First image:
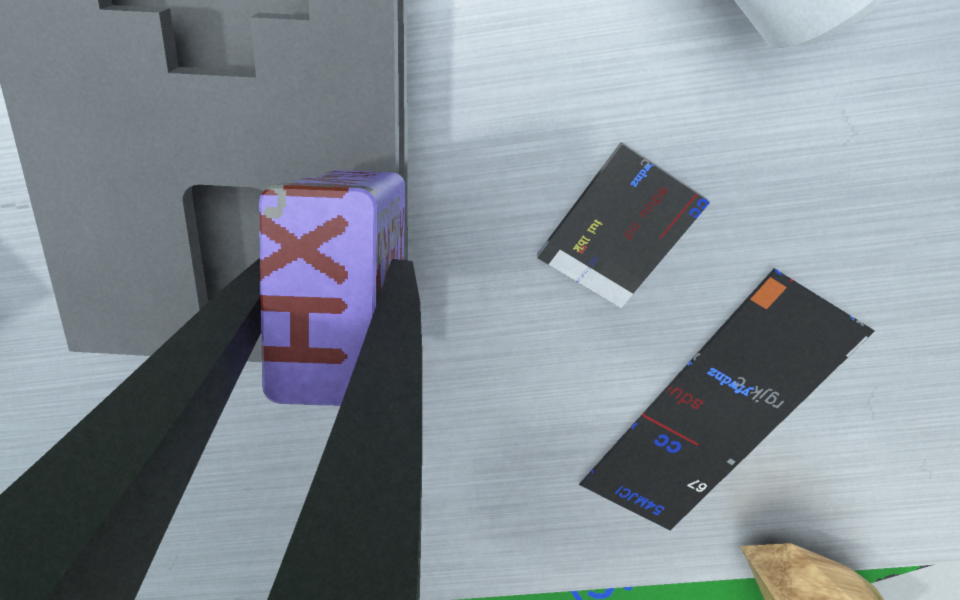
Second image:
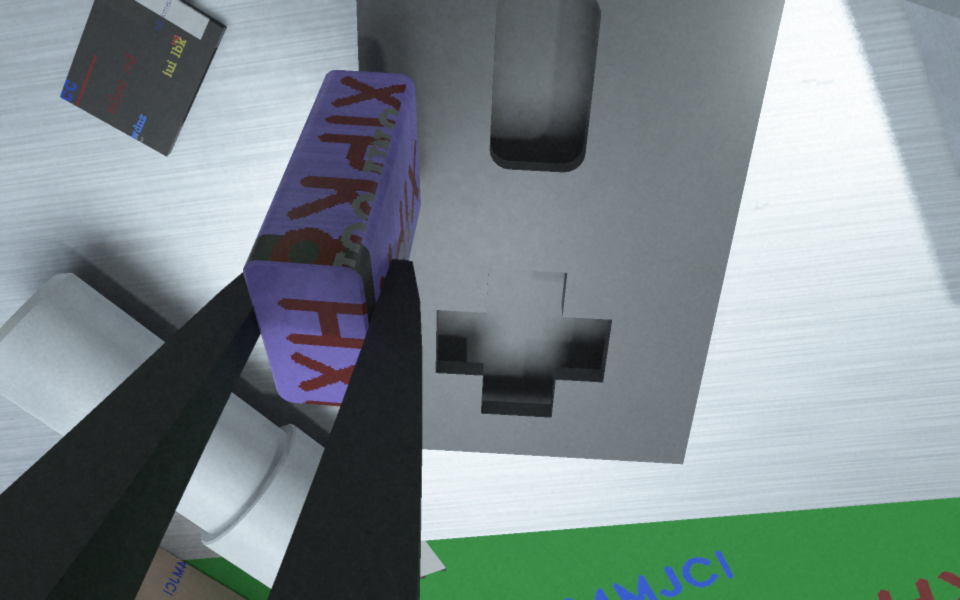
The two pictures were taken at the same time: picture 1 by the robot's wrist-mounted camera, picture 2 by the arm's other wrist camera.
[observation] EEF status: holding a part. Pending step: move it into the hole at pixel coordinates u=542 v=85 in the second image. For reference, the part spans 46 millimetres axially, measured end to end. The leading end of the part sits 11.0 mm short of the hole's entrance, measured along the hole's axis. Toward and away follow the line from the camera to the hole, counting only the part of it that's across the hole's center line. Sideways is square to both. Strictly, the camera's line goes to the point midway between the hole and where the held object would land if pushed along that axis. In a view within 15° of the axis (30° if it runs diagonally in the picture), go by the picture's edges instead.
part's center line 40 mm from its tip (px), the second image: (325, 312)
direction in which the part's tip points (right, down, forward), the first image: [-0.02, -0.20, 0.98]
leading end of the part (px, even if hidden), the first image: (363, 249)
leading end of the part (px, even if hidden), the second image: (376, 145)
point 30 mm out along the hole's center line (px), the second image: (549, 135)

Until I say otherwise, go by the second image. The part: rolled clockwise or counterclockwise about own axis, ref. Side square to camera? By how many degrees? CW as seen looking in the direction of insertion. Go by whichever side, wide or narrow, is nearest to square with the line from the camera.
counterclockwise, 18.2°
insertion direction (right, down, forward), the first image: [0.04, -0.48, 0.87]

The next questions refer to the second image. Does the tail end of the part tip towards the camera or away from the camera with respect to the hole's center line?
away

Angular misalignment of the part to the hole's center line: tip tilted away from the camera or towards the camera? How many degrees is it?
towards, 17.6°
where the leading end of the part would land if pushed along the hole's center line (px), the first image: (373, 226)

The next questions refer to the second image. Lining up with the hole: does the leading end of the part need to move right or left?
right

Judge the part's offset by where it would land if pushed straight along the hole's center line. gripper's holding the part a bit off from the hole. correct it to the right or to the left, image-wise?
to the right

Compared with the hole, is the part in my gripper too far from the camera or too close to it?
It's too far from the camera.
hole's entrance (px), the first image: (235, 259)
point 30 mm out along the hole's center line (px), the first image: (180, 336)
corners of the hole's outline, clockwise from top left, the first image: (179, 183), (272, 188), (285, 329), (201, 324)
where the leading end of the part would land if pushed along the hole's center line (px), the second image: (385, 127)

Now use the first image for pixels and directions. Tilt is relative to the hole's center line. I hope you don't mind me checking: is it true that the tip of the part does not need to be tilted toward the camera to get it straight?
No

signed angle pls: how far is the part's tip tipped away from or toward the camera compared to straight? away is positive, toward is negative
+16.4°

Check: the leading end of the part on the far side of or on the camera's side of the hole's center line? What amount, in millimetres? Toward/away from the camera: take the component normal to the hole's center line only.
camera's side, 22.4 mm

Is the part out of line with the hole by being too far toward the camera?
Yes
